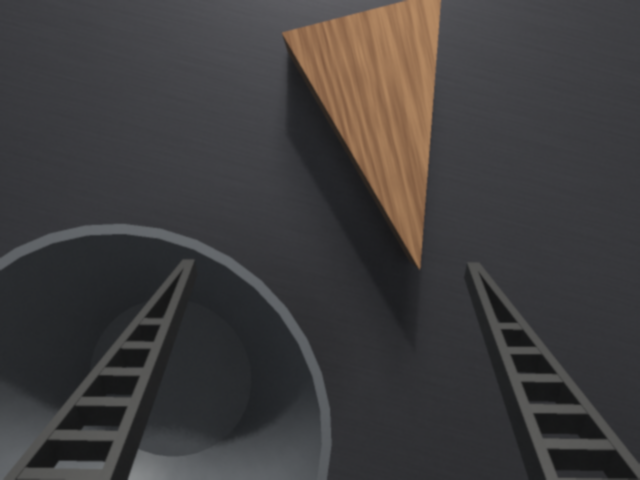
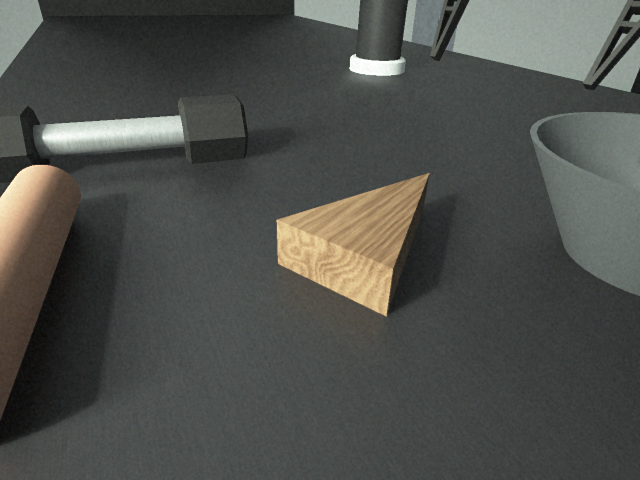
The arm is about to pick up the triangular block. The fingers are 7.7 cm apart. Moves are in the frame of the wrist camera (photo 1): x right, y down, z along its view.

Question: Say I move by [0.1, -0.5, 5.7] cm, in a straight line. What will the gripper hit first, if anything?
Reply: The bowl
